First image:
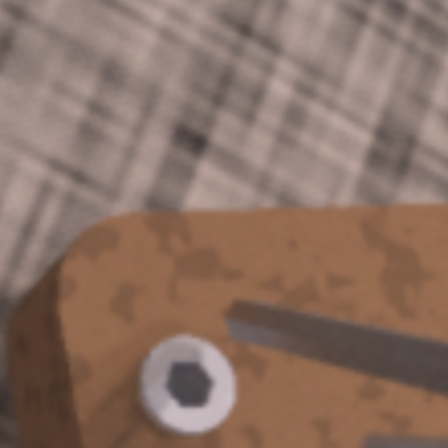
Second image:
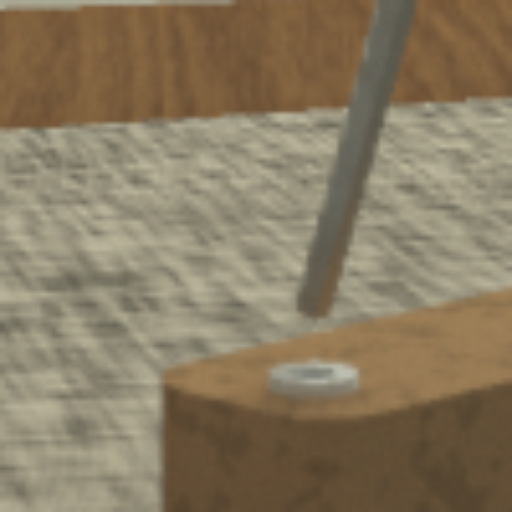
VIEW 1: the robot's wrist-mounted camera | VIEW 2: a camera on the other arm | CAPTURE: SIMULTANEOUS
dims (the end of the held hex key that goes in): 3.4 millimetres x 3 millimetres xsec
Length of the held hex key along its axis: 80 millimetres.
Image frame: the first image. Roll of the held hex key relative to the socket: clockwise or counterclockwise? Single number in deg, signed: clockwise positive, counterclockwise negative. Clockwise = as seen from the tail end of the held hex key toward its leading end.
8
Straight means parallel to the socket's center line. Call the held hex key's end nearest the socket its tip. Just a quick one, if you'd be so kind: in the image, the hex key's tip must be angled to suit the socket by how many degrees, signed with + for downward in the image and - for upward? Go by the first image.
+20°
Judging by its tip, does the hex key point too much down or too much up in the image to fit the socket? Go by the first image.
up
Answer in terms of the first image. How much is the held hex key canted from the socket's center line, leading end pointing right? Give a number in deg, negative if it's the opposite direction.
-1
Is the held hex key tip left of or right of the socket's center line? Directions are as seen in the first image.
Right
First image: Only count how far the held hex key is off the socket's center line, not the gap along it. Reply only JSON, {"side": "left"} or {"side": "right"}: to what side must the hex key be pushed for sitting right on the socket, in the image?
{"side": "left"}
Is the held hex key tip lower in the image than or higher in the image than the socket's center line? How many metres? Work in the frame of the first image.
0.0043 m higher
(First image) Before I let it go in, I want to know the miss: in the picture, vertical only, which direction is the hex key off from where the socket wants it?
Up
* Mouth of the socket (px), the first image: x=189, y=384
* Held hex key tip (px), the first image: x=242, y=319
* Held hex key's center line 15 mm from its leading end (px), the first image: x=324, y=338
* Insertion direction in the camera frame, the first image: [-0.44, 0.11, 0.89]
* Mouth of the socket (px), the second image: x=313, y=372
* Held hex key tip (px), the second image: x=311, y=311
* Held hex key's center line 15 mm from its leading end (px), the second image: x=352, y=164
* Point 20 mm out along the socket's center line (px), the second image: x=317, y=148
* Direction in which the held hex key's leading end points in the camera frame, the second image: [-0.08, 0.80, 0.60]
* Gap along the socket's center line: 0.0044 m
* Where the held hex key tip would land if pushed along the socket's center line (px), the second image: x=311, y=358
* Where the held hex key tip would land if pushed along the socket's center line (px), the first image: x=221, y=334
